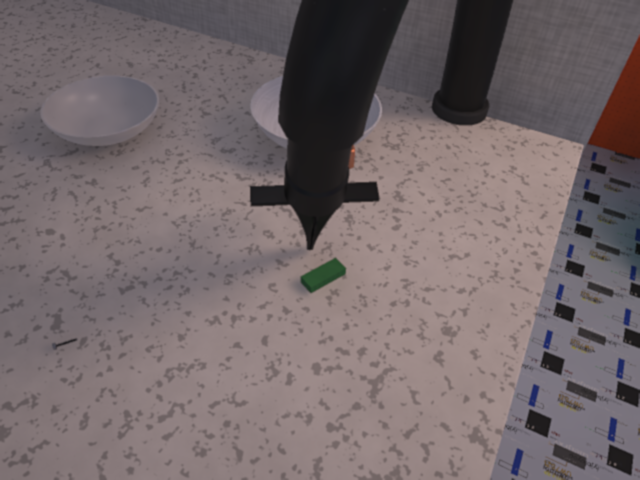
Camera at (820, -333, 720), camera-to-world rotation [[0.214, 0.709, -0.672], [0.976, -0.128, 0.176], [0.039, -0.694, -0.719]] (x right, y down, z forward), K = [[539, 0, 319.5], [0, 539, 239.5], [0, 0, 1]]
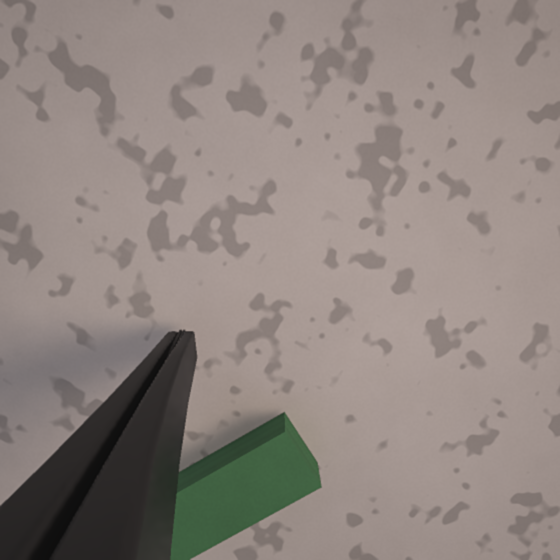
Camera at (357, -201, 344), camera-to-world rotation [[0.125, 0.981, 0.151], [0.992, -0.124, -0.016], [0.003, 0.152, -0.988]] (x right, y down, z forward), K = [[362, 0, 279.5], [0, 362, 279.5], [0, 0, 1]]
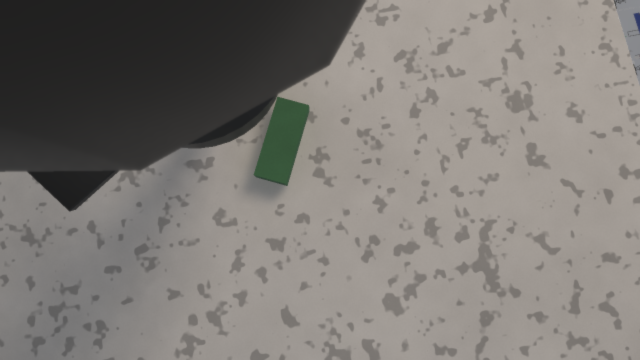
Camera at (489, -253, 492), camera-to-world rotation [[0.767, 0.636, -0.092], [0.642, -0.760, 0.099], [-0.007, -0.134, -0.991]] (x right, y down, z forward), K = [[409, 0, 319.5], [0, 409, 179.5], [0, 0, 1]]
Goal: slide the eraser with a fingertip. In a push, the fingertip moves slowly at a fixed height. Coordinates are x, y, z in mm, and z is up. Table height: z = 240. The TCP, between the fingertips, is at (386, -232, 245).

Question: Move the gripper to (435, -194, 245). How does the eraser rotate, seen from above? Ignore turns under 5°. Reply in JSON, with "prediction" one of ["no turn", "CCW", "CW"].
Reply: {"prediction": "CW"}

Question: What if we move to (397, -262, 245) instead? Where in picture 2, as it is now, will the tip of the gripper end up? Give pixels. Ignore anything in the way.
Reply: (86, 392)

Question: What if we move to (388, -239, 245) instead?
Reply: (159, 350)

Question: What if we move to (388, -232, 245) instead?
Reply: (185, 349)

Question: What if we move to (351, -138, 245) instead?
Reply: (509, 173)
